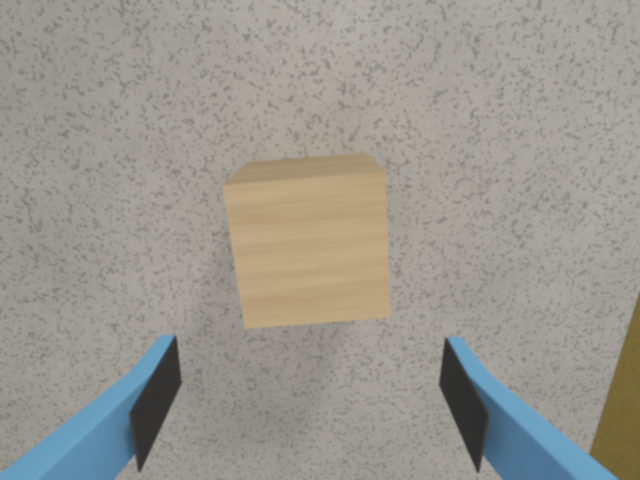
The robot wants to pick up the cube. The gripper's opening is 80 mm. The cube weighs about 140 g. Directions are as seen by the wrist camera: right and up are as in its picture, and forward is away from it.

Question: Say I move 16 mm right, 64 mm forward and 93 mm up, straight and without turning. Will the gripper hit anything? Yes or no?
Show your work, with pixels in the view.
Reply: Path of the gripper's tip: [311, 360] to [349, 117]
Height above the table: 107 mm to 17 mm
After 58 mm, a finger hits the cube at [229, 232].
Answer: Yes
